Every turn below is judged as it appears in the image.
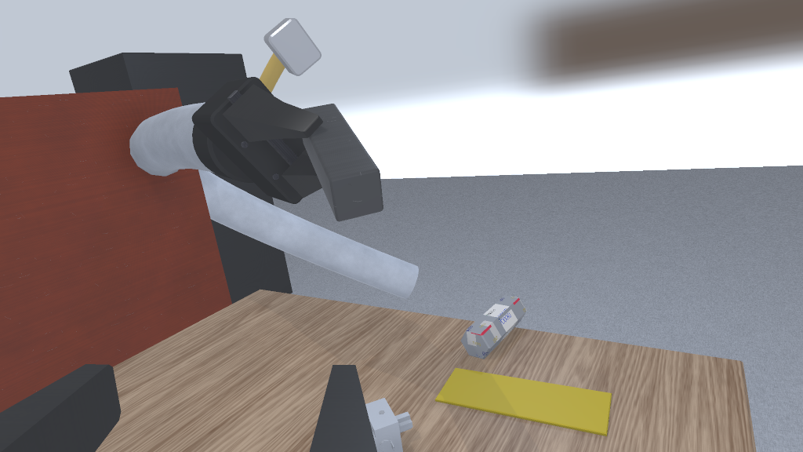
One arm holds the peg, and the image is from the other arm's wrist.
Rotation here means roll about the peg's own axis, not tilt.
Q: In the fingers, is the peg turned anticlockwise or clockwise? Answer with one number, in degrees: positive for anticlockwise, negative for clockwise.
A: -28
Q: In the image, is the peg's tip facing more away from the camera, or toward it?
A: Toward
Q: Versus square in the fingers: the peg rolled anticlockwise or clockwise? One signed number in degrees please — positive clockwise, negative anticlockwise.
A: 28
